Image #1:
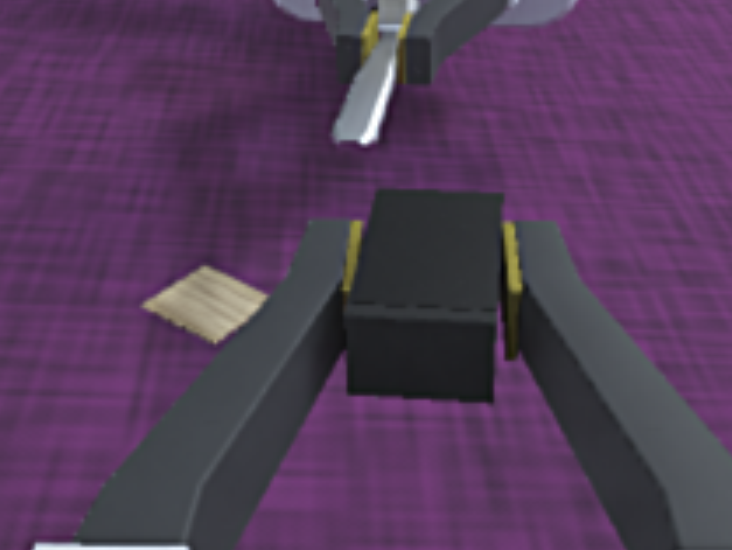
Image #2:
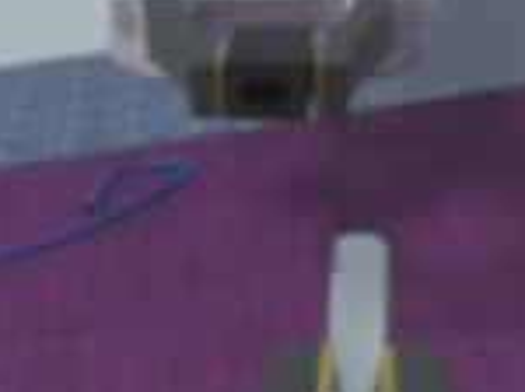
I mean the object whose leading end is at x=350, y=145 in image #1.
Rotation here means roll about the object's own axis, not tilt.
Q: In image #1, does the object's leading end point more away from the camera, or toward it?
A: Toward

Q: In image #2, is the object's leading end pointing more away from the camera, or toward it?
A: Away

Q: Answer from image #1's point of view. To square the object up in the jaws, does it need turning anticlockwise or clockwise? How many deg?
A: 0°
